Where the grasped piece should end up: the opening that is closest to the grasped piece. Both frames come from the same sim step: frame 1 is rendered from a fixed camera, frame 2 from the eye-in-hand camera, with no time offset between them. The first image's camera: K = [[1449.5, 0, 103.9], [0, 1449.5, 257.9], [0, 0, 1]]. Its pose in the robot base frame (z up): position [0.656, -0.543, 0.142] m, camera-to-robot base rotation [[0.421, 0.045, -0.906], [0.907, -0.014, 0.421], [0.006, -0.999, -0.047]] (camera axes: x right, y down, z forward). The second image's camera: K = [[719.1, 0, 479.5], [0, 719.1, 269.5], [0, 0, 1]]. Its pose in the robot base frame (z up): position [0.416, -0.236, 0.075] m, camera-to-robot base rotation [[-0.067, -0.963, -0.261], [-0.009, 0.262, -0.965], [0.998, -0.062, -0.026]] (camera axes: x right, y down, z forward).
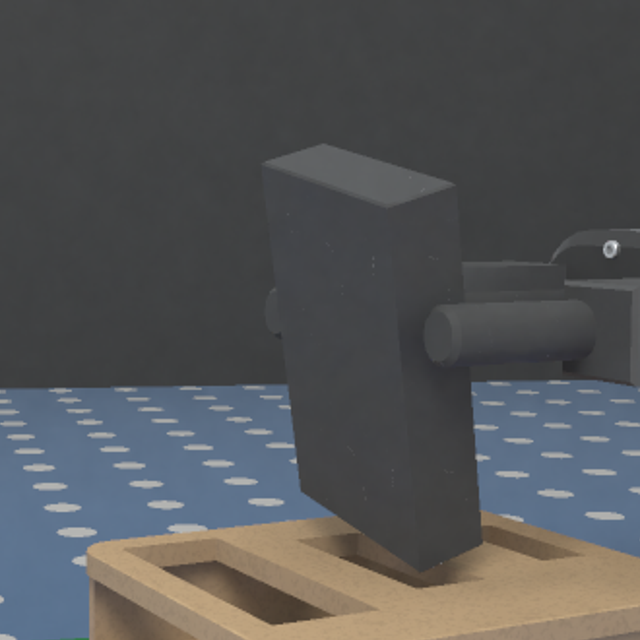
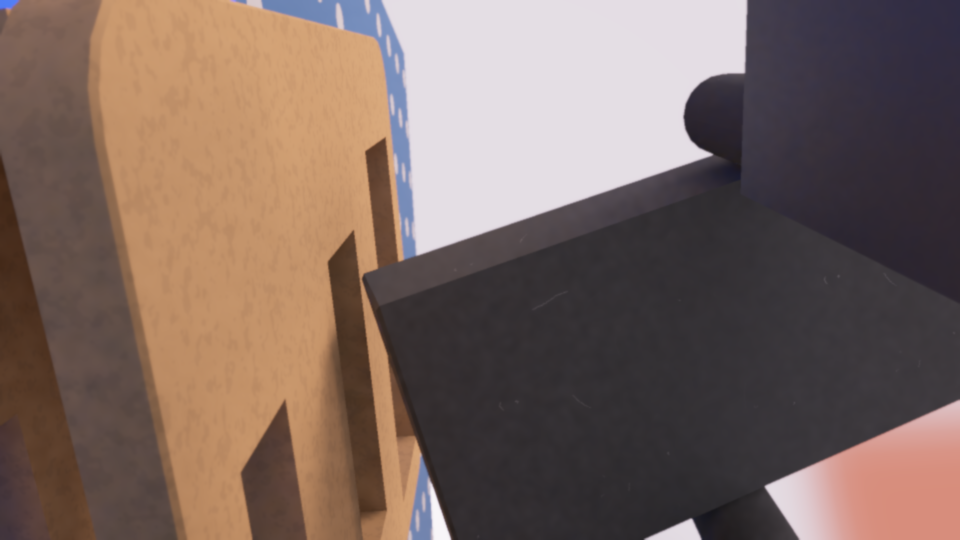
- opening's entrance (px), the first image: (384, 558)
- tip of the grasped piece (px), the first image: (387, 518)
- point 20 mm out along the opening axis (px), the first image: (386, 476)
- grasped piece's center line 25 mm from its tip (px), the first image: (378, 428)
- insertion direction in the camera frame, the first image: [-0.01, 1.00, 0.05]
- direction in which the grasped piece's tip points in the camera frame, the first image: [0.15, 0.93, 0.34]
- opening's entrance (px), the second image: (361, 404)
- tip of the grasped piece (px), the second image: (418, 441)
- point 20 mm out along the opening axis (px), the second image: (494, 397)
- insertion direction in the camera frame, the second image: [-1.00, 0.06, 0.03]
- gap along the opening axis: 8.5 mm
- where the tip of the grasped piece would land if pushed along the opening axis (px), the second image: (360, 444)
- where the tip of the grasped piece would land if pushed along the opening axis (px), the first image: (386, 552)

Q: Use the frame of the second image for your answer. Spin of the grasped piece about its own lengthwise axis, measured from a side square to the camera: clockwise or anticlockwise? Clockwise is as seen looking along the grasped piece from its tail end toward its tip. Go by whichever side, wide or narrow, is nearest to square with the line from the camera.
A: anticlockwise

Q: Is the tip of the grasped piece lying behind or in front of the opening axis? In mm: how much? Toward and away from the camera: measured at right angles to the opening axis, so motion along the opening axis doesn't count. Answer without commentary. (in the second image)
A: 1.4 mm in front

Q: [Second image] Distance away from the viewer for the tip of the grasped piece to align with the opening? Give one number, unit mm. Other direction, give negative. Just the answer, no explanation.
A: 1.4

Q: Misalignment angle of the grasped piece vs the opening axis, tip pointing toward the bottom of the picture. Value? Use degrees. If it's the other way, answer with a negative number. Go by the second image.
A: 18

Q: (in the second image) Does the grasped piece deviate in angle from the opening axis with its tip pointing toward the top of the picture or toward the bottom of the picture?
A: down

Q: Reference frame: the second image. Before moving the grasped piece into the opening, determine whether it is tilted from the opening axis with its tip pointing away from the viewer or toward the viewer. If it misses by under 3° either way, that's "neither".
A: toward

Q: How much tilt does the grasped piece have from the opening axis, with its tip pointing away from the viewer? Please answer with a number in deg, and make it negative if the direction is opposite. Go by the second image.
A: -9

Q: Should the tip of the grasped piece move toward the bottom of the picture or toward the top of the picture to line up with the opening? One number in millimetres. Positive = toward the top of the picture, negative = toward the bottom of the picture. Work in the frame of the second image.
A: 5.8

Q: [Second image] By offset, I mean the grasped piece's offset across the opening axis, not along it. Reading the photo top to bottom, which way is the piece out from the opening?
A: Toward the bottom
